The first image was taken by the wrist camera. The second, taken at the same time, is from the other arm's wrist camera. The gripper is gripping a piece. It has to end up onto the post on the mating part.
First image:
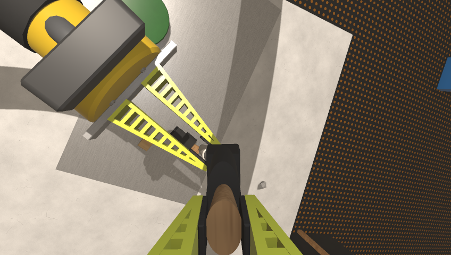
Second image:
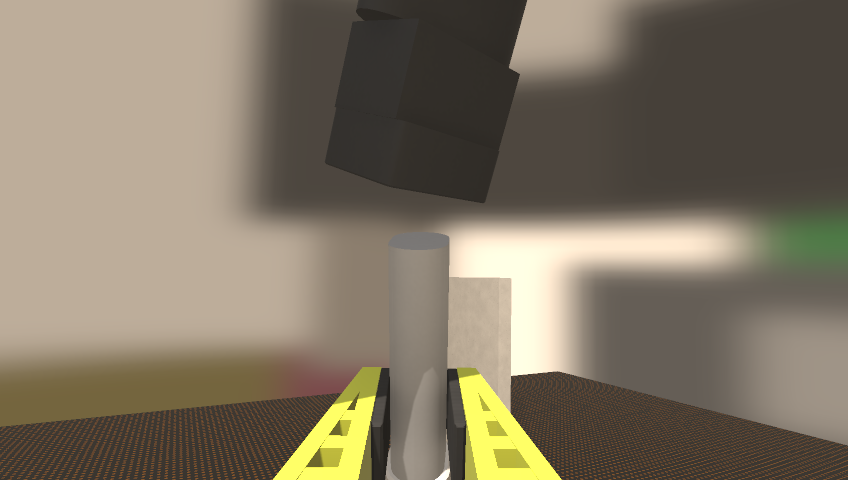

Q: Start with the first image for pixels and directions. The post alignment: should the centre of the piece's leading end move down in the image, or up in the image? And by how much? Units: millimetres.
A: down, 1.9 mm
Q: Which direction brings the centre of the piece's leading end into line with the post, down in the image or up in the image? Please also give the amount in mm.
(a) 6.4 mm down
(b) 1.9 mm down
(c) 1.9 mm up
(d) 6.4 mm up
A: b
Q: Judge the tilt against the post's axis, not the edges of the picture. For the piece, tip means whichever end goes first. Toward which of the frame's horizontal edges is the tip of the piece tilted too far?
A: Toward the top edge
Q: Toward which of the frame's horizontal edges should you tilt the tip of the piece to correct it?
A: Toward the bottom edge
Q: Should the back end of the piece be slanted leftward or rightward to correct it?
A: It should be slanted rightward.
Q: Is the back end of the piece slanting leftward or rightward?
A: It slants leftward.
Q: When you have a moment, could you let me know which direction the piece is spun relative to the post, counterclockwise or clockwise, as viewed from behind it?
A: Clockwise
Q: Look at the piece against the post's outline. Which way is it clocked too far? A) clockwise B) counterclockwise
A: A
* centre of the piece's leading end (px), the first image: (223, 162)
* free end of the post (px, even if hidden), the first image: (218, 163)
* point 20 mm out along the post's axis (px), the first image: (222, 167)
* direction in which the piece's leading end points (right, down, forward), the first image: [-0.01, -0.17, 0.98]
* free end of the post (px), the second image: (419, 240)
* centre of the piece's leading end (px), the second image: (406, 183)
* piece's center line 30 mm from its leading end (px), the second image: (446, 23)
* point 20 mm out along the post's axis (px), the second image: (420, 137)
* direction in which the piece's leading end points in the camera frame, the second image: [-0.25, 0.95, 0.18]
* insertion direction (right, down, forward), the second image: [-0.01, 0.98, 0.22]
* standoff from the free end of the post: 11.2 mm
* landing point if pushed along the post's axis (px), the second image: (406, 240)
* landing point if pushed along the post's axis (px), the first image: (221, 160)
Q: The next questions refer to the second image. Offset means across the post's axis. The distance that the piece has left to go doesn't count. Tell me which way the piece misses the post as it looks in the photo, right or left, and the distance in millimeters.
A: Left, 2.6 millimeters
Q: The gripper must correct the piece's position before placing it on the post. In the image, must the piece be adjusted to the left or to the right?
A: To the right
